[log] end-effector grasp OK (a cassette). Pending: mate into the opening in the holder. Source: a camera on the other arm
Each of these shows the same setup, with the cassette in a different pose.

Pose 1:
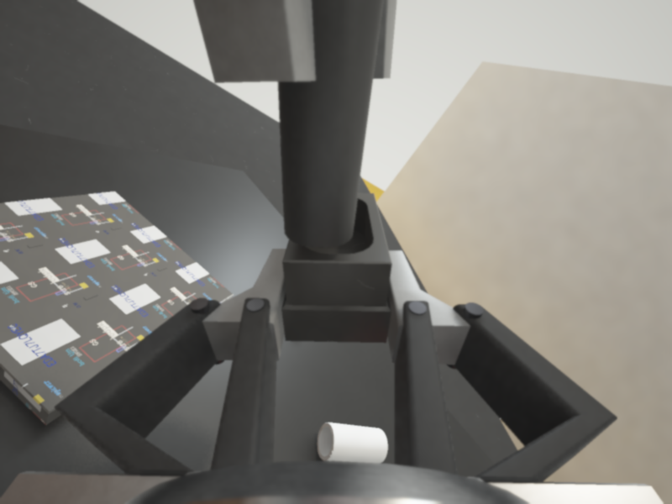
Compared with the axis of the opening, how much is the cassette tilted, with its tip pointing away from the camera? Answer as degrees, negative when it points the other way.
+5.0

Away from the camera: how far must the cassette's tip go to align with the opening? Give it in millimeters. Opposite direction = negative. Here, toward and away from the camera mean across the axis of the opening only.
+6

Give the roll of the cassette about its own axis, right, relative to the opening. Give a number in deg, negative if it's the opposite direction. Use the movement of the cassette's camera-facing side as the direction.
+2.7

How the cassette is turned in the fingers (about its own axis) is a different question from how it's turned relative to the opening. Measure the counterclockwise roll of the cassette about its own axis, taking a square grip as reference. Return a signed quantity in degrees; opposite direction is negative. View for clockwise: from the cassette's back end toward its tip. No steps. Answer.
+27.3
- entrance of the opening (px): x=337, y=219
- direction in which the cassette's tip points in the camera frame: [-0.07, 0.78, 0.62]
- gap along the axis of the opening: 7 mm

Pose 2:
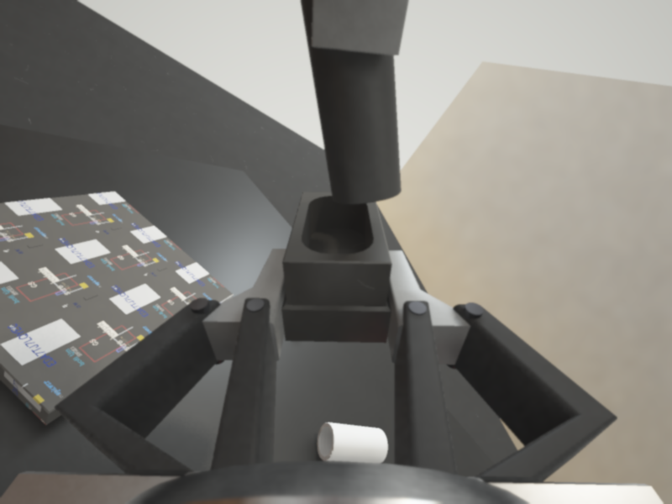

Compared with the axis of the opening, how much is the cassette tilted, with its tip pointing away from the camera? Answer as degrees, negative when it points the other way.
-6.7

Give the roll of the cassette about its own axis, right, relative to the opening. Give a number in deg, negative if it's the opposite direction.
+0.7

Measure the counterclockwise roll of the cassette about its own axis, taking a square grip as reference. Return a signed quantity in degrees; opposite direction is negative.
+0.6
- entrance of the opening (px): x=337, y=219
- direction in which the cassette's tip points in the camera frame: [0.15, 0.89, 0.43]
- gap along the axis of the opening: 13 mm

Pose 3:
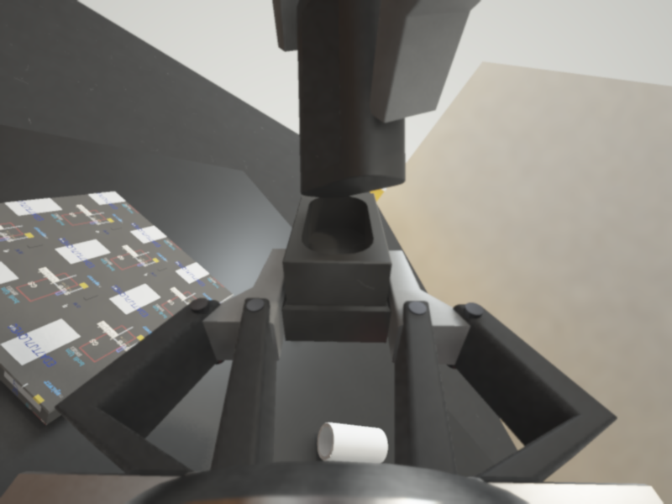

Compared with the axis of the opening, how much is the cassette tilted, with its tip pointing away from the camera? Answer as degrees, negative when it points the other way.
-30.8

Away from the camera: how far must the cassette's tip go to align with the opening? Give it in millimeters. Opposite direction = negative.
+1

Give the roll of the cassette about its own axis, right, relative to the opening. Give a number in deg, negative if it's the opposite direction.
+35.0

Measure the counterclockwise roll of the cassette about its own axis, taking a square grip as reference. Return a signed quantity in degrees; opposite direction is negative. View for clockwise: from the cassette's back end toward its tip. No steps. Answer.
-4.0
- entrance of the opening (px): x=337, y=219
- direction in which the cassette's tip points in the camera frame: [0.02, 1.00, 0.04]
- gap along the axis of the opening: 12 mm

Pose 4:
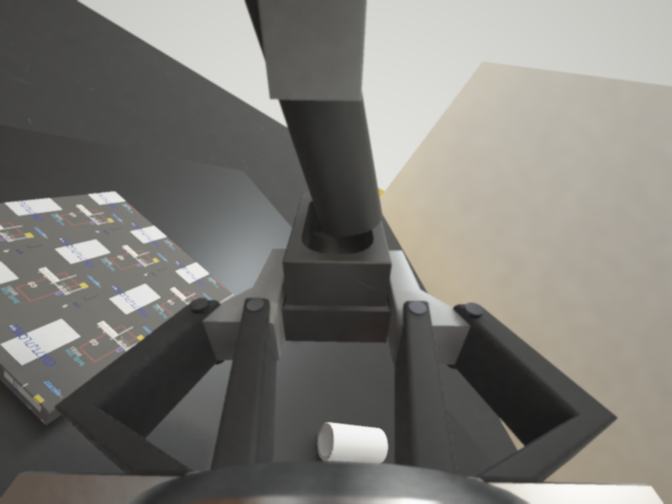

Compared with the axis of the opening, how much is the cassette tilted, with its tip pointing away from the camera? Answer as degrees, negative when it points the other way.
+8.1

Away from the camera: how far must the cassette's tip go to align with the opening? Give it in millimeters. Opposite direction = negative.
-4

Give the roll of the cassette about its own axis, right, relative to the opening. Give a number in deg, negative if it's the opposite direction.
-1.0

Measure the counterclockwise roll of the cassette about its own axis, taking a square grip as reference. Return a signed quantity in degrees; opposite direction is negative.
-1.0
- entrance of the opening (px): x=337, y=219
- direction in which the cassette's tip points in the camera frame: [0.24, 0.73, 0.64]
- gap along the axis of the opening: 6 mm

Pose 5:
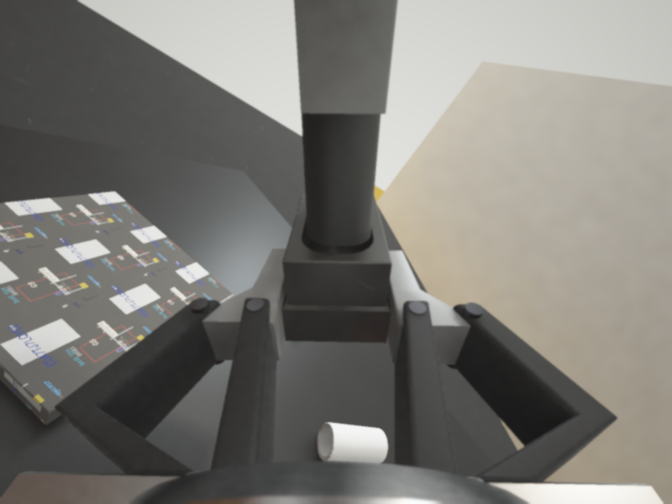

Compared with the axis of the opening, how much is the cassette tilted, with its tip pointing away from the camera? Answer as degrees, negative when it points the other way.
+0.1

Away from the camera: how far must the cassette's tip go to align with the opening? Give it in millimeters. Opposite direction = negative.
0

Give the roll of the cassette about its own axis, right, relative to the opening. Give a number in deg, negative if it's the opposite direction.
0.0

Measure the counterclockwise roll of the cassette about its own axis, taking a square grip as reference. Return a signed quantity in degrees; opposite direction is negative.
0.0
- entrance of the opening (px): x=337, y=219
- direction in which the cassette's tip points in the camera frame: [-0.01, 0.83, 0.55]
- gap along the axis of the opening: 2 mm

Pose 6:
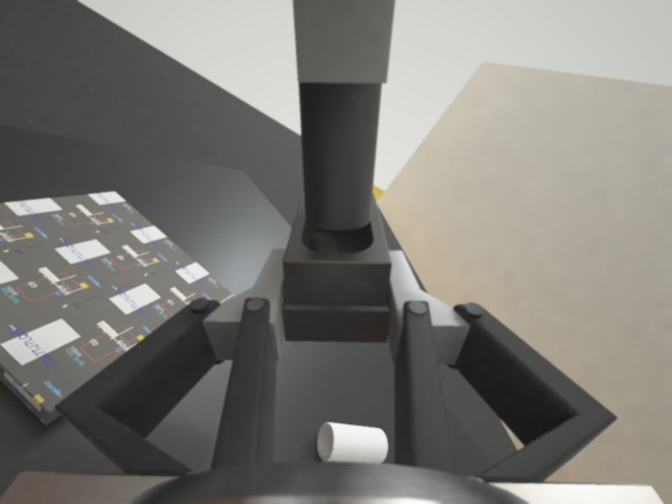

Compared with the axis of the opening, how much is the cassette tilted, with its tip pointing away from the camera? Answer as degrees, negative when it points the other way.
0.0

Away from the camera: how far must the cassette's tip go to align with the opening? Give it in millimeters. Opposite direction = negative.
0

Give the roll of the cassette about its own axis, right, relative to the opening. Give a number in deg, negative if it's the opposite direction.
0.0

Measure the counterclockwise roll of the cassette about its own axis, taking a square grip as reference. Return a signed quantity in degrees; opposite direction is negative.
0.0
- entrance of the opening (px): x=337, y=219
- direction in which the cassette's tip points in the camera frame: [-0.01, 0.84, 0.55]
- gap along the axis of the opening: 7 mm

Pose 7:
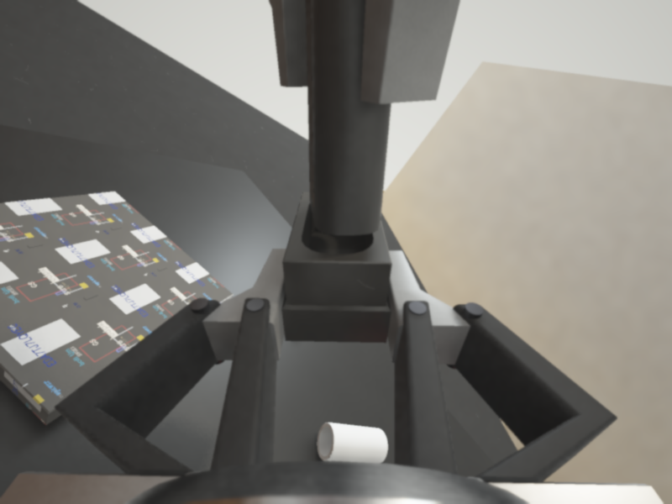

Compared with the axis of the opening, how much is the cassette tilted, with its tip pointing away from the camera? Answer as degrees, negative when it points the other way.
-6.9

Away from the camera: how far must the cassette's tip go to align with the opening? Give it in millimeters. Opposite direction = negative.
+1

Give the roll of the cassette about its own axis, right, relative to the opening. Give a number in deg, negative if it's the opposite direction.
+8.9

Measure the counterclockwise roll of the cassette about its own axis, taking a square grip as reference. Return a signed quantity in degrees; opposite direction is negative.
-23.0
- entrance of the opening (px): x=337, y=219
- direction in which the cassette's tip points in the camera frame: [-0.02, 0.90, 0.44]
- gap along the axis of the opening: 3 mm
